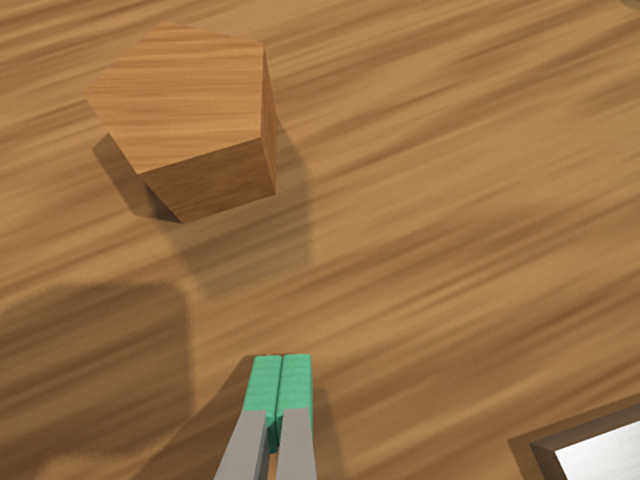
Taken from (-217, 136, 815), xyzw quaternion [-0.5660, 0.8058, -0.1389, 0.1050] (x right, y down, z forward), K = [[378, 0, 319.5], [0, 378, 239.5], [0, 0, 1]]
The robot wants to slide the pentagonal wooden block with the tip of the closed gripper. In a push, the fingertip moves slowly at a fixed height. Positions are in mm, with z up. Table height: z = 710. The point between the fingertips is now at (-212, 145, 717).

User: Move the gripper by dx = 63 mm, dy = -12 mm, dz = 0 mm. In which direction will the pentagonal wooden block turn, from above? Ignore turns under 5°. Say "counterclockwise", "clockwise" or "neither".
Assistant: counterclockwise
